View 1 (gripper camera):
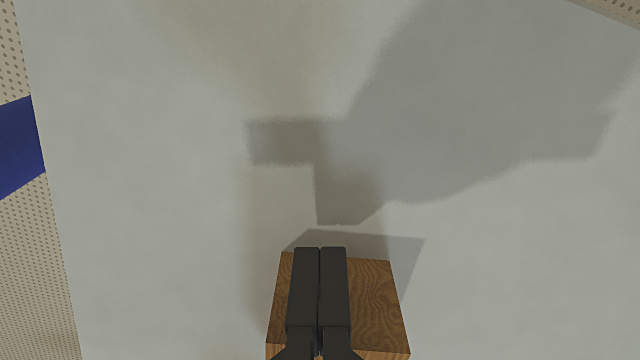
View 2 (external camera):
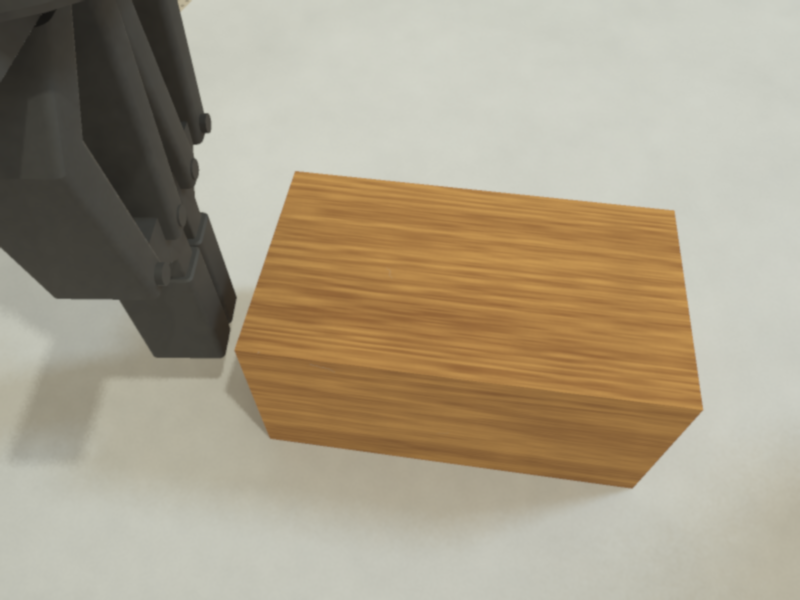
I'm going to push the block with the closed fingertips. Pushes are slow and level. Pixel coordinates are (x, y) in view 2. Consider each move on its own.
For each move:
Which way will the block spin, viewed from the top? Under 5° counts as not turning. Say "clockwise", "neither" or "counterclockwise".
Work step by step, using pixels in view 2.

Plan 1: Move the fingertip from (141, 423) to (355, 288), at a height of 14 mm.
Center of mass: (463, 329)
Looking along the push, its line passes 37 mm left of the center of mass.
Pushing on the left turns it clockwise.
Answer: clockwise

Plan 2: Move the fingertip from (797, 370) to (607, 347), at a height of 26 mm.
Center of mass: (463, 329)
Looking along the push, its line passes 1 mm left of the center of mass.
That leaves almost no lever to turn it.
Answer: neither

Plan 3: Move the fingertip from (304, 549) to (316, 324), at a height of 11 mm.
Center of mass: (463, 329)
Looking along the push, its line passes 43 mm left of the center of mass.
Pushing on the left turns it clockwise.
Answer: clockwise

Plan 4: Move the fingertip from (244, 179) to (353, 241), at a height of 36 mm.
Center of mass: (463, 329)
Looking along the push, its line passes 1 mm left of the center of mass.
That leaves almost no lever to turn it.
Answer: neither
